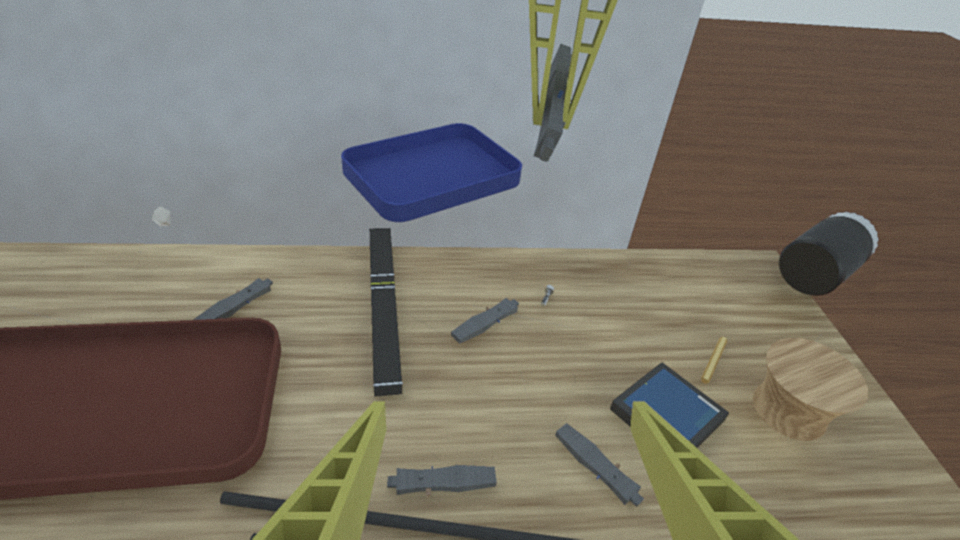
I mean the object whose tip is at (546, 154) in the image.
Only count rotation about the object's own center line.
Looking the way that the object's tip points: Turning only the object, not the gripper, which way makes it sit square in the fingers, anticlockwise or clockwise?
Clockwise
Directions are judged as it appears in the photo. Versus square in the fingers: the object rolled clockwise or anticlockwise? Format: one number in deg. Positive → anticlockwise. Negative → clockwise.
-14
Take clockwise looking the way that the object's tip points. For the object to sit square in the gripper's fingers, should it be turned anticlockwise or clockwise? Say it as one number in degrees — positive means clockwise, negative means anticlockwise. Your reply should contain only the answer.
14
